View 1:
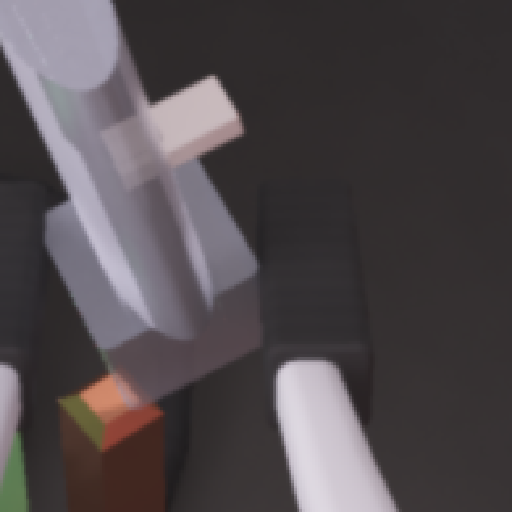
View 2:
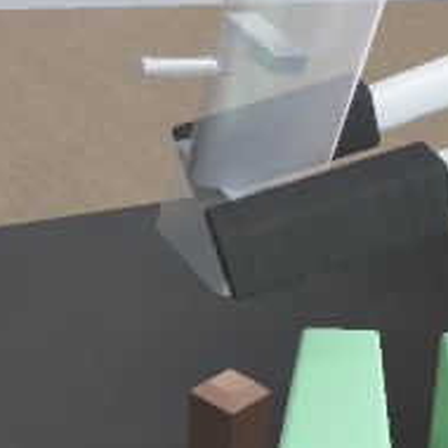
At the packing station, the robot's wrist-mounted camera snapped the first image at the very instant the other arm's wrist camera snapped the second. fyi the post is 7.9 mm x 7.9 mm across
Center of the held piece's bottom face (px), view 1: (172, 310)
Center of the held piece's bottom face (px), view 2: (235, 252)
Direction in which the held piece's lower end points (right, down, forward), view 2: [-0.29, 0.76, 0.58]
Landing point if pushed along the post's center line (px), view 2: (228, 356)
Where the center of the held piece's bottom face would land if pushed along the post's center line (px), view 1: (172, 404)
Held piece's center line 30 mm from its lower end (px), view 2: (295, 44)
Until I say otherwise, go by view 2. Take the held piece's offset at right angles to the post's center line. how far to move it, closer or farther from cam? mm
closer, 6.5 mm
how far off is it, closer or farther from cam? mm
farther, 6.5 mm
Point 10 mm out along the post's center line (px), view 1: (107, 341)
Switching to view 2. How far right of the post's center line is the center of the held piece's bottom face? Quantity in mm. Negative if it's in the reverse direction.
-0.6
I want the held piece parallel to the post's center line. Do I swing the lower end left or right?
Right
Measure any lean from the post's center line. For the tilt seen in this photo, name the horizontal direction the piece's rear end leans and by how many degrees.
Right, 10.5°
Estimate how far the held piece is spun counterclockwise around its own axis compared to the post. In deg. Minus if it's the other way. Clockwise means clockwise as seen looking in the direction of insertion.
-12.3
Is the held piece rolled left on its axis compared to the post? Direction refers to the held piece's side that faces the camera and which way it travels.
Yes
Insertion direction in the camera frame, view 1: [0.00, 0.64, 0.77]
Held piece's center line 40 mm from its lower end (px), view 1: (78, 80)
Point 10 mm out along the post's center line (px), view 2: (235, 317)
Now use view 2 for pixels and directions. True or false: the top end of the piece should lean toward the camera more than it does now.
False
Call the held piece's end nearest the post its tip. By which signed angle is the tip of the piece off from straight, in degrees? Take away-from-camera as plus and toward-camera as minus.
+8.7°
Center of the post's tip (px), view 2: (231, 381)
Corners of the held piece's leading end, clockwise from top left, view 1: (65, 284), (210, 211), (283, 336), (131, 414)
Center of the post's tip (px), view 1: (110, 398)
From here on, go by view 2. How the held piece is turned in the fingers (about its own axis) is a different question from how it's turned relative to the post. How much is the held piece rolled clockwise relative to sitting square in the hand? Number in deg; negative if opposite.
-25.0
